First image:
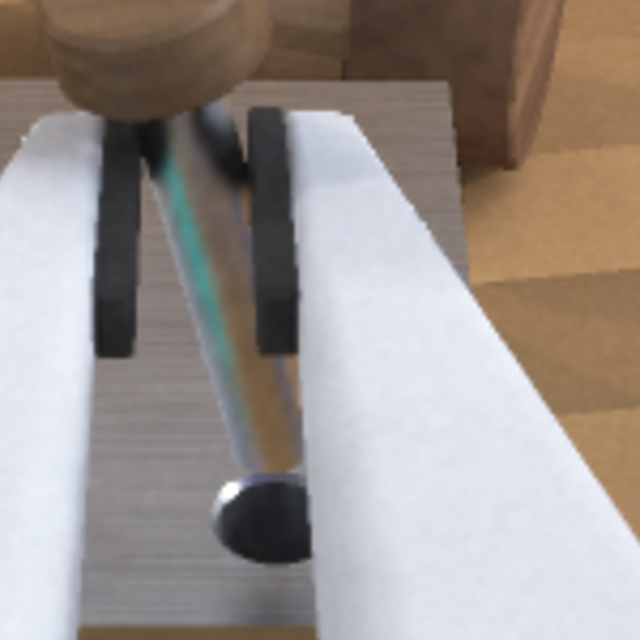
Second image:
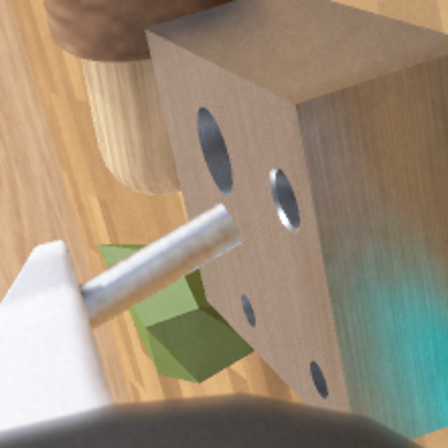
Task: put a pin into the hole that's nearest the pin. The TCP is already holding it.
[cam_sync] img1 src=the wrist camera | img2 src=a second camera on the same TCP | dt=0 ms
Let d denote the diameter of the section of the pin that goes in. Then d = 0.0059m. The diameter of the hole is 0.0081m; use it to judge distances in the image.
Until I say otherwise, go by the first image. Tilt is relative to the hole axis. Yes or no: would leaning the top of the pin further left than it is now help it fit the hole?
no
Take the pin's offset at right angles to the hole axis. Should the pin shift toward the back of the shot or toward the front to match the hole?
Toward the back
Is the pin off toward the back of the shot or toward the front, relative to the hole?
Toward the front
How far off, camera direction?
1 mm too close to the camera.
